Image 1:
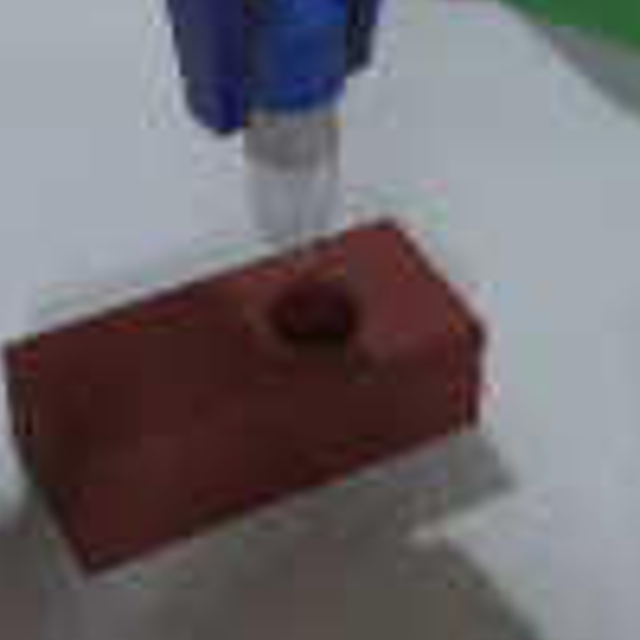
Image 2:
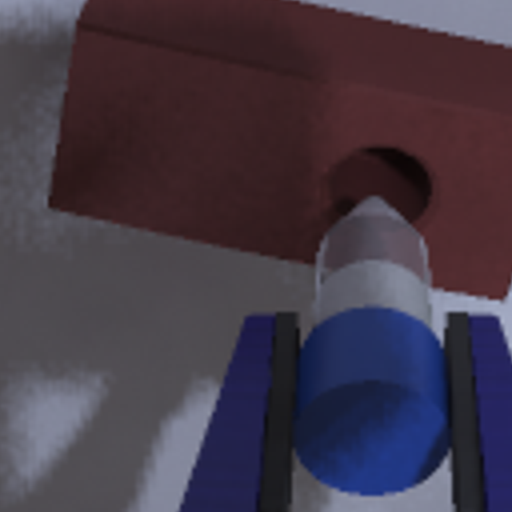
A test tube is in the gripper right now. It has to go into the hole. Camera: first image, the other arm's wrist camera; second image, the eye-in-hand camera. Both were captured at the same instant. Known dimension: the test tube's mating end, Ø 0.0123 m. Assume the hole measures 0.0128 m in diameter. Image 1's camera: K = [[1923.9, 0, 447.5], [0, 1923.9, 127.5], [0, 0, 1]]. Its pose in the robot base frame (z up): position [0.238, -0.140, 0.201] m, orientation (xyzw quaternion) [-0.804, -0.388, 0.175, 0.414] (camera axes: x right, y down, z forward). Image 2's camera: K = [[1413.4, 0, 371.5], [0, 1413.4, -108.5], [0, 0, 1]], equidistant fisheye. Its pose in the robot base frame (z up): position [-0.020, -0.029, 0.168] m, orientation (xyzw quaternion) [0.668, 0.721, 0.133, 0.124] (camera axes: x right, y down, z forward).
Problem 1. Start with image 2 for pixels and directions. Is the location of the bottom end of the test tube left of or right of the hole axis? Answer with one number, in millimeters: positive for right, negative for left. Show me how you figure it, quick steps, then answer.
Tip at [373, 207], hole at [380, 195]
Gap along the axis ≈ 7.5 mm
Pushed straight in, it lands at [373, 173]
Its miss has a component of 6.6 px left
Scale that way ≈ 8.1 px/mm
Offset = 6.6 / 8.1 = 0.8 mm
So: -0.8

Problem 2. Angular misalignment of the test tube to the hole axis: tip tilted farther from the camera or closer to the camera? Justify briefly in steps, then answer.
If it were straight, the test tube would be seen about 34° from end-on
It's seen about 32° from end-on
Its rear end leans 34 - 32 = 2° closer to the camera, so its tip points farther from the camera
So: farther

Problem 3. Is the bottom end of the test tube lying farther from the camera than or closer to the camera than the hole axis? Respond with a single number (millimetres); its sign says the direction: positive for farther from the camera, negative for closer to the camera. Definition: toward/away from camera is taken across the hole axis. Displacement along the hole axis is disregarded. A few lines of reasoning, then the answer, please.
Image 2: tip at [373, 207], hole at [380, 195]
Image 1: tip at [295, 262], hole at [315, 311]
Let g be the gap along the axis, d the offset away from image 2's camera, and s the offset to the right in image 2
s ≈ -0.8 mm
In image 2 it looks 1.4 mm out along the axis: 0.55 g + 0.84 d = 1.4
In image 1 it looks 6.9 mm out along the axis: 0.74 g - 0.51 d + 0.44 s = 6.9
Solving: g = 7.5 mm, d = -3.3 mm
So: -3.3
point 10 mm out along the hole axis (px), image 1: [315, 257]
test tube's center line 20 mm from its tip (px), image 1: [291, 144]
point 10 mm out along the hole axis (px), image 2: [380, 241]
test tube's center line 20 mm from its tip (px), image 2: [372, 306]
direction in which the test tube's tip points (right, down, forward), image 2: [0.01, -0.33, 0.94]
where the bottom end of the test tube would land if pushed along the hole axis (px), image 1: [295, 302]

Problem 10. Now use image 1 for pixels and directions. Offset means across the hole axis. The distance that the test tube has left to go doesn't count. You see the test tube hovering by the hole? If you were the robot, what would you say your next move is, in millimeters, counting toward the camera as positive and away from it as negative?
+1.9 mm

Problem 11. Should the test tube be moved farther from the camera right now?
No
